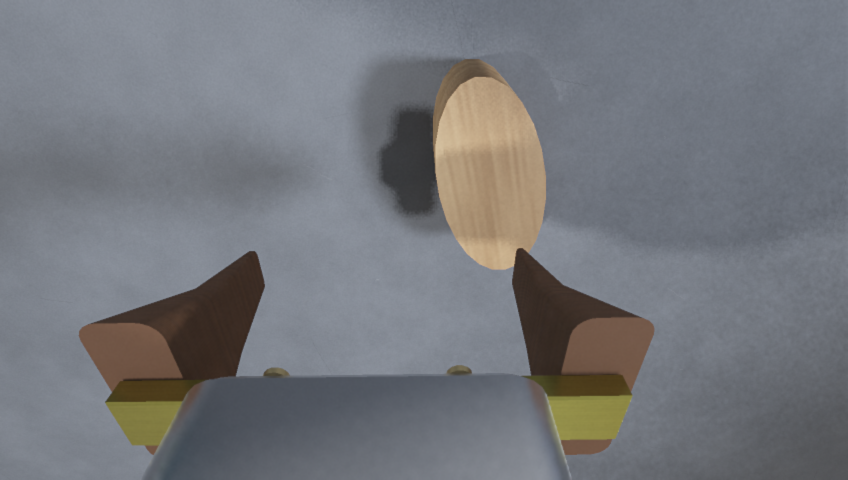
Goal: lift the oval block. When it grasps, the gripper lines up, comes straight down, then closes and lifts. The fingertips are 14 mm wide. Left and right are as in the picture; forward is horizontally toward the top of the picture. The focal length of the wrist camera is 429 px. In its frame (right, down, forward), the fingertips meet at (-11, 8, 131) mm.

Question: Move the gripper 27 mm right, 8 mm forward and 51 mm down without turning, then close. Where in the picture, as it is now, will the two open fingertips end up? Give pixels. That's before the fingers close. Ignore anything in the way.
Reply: (366, 173) and (560, 172)

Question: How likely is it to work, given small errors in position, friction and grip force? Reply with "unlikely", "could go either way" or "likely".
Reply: likely

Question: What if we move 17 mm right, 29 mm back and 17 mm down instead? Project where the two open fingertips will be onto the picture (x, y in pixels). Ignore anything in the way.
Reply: (336, 303) and (541, 301)

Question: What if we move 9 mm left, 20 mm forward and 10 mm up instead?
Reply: (199, 230) and (495, 227)

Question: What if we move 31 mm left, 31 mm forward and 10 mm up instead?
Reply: (98, 189) and (412, 187)

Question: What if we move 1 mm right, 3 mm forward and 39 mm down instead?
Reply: (294, 200) and (498, 198)

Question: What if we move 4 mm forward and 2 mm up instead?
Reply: (256, 262) and (516, 260)

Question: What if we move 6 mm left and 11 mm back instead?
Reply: (248, 296) and (490, 293)

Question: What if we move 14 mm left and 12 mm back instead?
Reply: (225, 298) and (467, 295)
